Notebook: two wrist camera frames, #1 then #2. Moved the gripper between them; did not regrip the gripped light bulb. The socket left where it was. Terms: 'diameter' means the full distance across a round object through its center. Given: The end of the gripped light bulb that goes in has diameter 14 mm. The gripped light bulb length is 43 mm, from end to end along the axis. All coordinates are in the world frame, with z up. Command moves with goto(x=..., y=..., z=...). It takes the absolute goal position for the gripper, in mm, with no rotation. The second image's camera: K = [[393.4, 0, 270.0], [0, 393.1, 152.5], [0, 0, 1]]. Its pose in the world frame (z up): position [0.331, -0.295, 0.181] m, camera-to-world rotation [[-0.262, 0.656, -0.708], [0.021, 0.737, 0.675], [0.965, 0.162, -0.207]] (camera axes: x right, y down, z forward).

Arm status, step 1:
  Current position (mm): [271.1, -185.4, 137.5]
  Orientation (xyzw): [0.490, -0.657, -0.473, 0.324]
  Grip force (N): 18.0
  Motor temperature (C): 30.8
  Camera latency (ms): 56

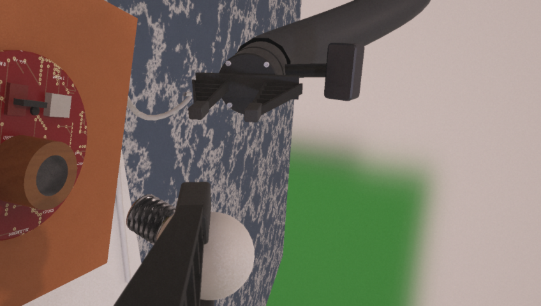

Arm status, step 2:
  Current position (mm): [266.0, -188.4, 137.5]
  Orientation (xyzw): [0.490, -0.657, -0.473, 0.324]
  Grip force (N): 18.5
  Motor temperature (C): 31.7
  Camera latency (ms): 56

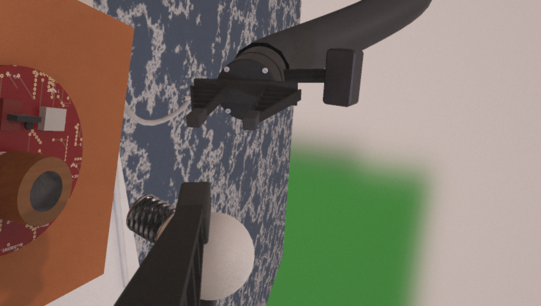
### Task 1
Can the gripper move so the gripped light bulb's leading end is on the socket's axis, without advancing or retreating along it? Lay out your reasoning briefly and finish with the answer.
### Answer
Now at [266.0, -188.4, 137.5]
Move by [-0.1, 0.1, 0.0]
x: 266.0 - 0.1 = 265.9
y: -188.4 + 0.1 = -188.3
z: 137.5 + 0.0 = 137.5
Answer: goto(x=265.9, y=-188.3, z=137.5)
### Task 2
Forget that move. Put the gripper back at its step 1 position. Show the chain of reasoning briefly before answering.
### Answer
Now at [266.0, -188.4, 137.5]
Move by [5.1, 3.0, 0.0]
x: 266.0 + 5.1 = 271.1
y: -188.4 + 3.0 = -185.4
z: 137.5 + 0.0 = 137.5
Answer: goto(x=271.1, y=-185.4, z=137.5)
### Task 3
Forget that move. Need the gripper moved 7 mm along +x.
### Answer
goto(x=273.0, y=-188.4, z=137.5)
